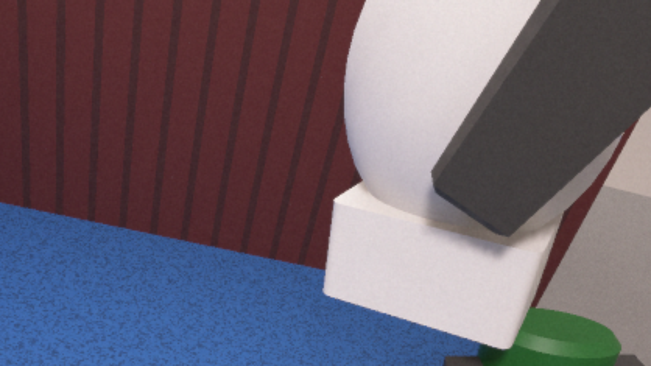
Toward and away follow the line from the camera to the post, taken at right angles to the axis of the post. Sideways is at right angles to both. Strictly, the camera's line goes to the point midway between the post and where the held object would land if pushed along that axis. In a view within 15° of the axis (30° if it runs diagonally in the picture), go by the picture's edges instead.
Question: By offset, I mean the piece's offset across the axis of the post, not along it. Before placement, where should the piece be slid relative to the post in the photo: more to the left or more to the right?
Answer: It should be slid more to the right.
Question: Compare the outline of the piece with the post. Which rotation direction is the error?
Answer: Clockwise
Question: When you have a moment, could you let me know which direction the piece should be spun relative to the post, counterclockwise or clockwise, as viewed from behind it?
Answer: Counterclockwise
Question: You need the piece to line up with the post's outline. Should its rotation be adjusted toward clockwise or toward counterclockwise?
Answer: It should be adjusted toward counterclockwise.
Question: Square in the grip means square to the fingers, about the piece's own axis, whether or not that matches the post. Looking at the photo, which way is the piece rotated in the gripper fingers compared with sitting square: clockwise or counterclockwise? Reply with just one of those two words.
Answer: clockwise
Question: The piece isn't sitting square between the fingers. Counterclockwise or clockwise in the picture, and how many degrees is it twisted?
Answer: Clockwise, 20°
